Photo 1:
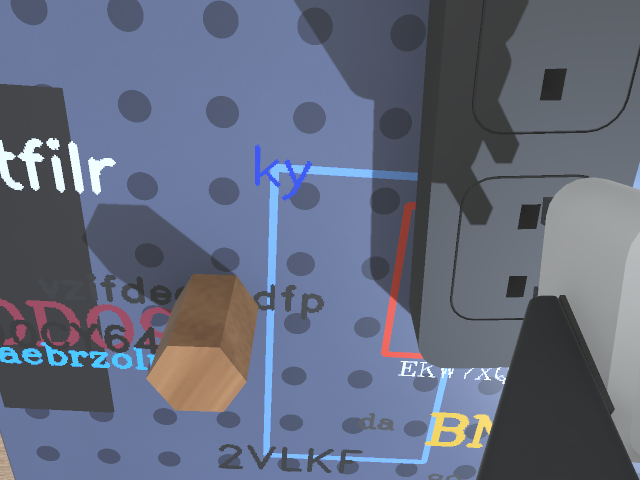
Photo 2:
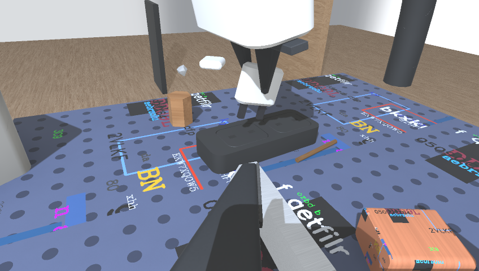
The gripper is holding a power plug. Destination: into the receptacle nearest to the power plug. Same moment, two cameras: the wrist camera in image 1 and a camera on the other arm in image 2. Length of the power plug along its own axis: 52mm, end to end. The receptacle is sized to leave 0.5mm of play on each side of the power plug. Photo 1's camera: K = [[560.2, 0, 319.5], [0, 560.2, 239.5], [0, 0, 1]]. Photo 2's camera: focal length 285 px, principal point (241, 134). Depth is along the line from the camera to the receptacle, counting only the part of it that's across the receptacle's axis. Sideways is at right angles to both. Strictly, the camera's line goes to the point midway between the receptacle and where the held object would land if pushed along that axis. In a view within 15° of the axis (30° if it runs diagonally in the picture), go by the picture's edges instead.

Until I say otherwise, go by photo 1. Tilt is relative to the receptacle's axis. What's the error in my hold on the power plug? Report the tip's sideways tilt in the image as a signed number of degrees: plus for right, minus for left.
-8.8°
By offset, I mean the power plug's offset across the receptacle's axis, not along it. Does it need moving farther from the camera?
Yes.
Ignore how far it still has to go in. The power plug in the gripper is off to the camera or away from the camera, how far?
To the camera, 7 mm.
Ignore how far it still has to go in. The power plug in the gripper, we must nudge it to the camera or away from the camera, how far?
Away from the camera, 7 mm.
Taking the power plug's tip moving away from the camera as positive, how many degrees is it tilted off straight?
12.2°
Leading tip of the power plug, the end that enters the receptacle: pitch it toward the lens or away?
Toward the lens
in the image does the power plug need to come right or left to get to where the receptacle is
left
